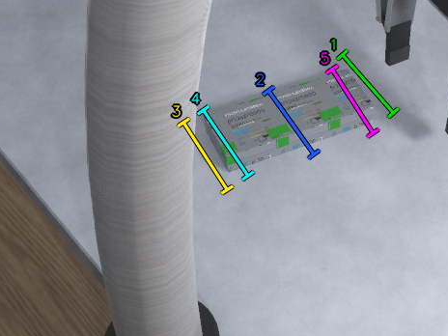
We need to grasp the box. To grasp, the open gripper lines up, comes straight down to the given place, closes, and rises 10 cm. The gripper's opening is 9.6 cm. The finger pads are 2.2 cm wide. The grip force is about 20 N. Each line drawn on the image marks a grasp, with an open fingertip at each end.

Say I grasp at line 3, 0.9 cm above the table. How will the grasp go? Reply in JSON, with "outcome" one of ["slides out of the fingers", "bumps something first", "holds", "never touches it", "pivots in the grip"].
{"outcome": "never touches it"}
